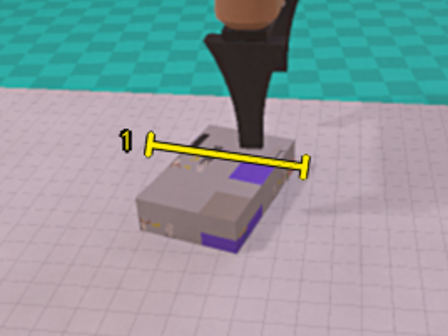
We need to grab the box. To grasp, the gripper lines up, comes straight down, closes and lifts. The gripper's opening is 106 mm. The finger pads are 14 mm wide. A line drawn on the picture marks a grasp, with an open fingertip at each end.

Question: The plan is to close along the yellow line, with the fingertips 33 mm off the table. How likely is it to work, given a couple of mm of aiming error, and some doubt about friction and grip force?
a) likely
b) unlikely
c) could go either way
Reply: b
